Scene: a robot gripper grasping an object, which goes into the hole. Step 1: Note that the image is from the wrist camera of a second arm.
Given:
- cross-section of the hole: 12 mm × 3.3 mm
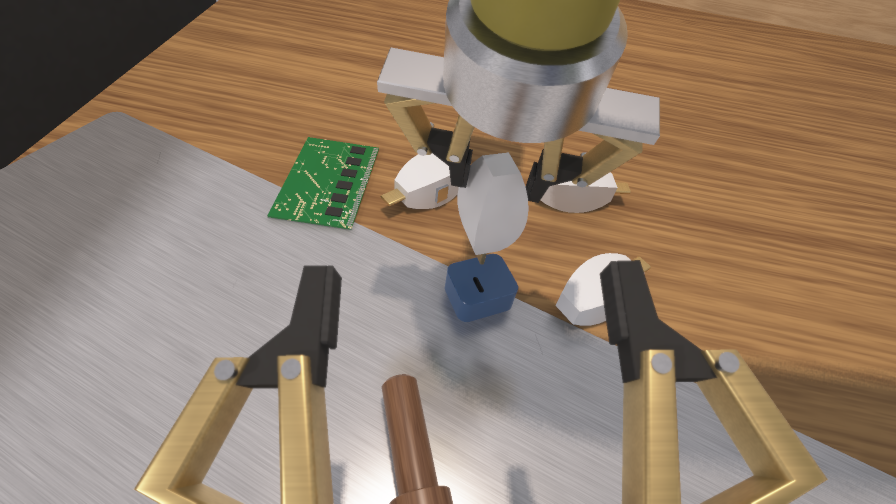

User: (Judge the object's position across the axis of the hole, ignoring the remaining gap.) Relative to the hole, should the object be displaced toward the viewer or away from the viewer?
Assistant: Toward the viewer
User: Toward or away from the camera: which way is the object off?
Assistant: Away from the camera
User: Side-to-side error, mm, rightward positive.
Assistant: -3 mm
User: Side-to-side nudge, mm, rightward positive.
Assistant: 3 mm
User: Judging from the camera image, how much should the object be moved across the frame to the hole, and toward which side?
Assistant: 3 mm toward the right
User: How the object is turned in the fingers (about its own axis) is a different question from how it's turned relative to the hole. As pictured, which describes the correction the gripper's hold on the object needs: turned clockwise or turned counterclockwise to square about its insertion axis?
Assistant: It needs to be turned clockwise.
